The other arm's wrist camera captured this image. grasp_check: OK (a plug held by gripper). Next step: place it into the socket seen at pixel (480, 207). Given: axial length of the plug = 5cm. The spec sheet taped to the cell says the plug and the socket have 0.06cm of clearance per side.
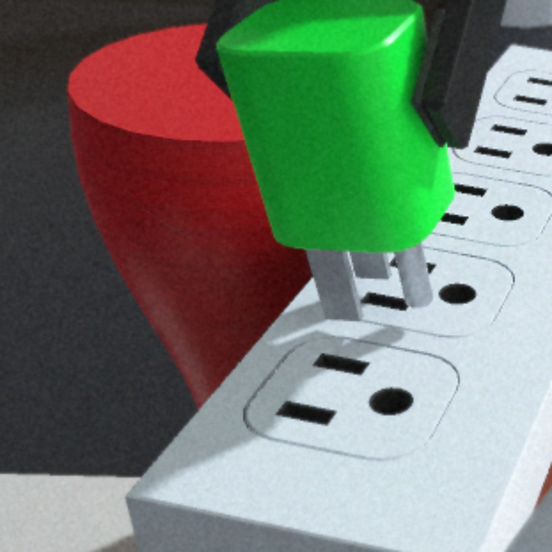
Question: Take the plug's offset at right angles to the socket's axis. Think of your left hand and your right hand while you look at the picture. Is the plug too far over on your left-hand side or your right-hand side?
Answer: It's too far over on the left-hand side.

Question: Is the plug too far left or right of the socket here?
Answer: left

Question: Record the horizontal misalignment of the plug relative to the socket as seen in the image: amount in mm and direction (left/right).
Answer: 17.3 mm left

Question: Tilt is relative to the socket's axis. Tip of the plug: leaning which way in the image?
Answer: Right

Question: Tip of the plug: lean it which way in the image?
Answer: Left

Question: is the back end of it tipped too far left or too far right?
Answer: left

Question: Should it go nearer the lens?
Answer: No

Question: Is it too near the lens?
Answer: Yes
